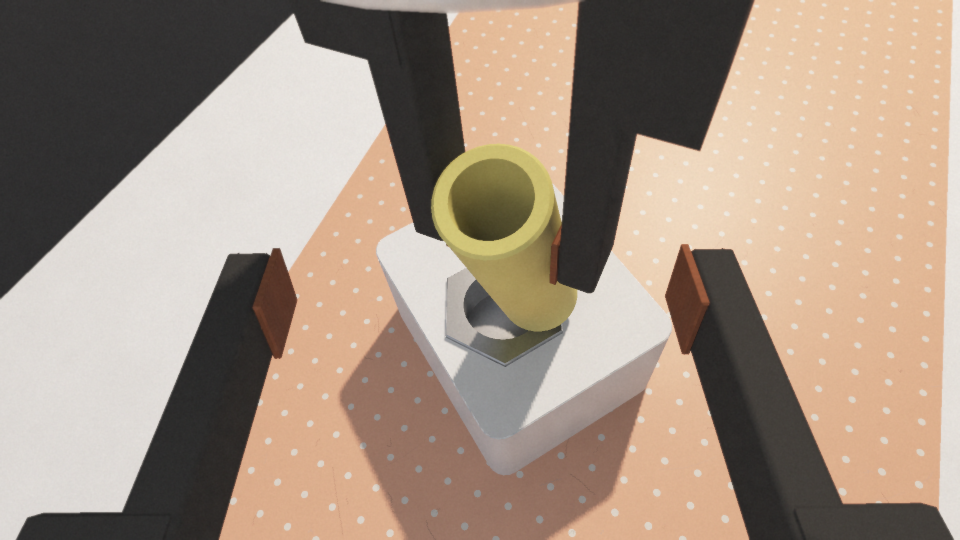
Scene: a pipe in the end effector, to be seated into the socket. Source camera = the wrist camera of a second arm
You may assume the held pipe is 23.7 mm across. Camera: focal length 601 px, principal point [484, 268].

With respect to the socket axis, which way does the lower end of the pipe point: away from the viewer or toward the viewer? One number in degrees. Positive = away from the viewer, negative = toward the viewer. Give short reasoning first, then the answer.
If it were straight, the pipe would be seen about 29° from end-on
It's seen about 15° from end-on
Its tail end leans 29 - 15 = 14° toward the viewer, so its lower end points away from the viewer
So: 14
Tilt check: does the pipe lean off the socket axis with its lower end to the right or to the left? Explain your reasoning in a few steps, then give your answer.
Lower end at [538, 293]
50 mm back along its center line: [511, 240]
If it were straight, that would be at [540, 188]
The difference has a component of 30.8 px to the left
At about 4.36 px/mm, that's 30.8 / 4.36 = 7.1 mm
Its tail end leans asin(7.1 / 50) = 8° that way, so its lower end points to the right
So: Right
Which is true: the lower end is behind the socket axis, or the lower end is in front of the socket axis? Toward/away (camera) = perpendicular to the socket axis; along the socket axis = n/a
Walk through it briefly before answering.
Lower end at [538, 293], socket at [502, 303]
Gap along the axis ≈ 3.6 mm
Pushed straight in, it lands at [538, 298]
Its miss has a component of 3.5 px away from the viewer
Scale that way ≈ 2.85 px/mm
Offset = 3.5 / 2.85 = 1.2 mm
So: Behind
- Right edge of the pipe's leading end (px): [577, 290]
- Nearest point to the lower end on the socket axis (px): [502, 297]
